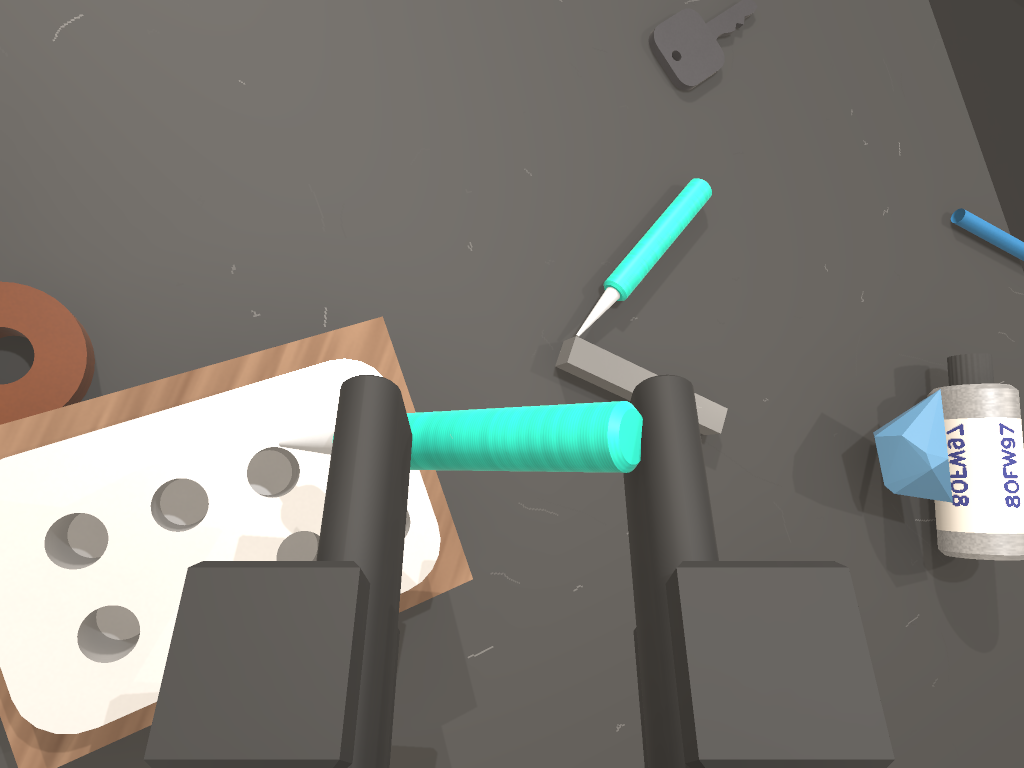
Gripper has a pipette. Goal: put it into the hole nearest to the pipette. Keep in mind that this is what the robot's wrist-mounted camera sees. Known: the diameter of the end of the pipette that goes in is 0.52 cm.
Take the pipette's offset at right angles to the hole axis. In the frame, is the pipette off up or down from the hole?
up
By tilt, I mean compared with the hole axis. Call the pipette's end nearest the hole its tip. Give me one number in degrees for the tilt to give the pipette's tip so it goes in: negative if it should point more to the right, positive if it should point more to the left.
-30.5°
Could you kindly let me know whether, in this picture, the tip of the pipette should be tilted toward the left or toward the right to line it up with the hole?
The tip should be tilted toward the right.
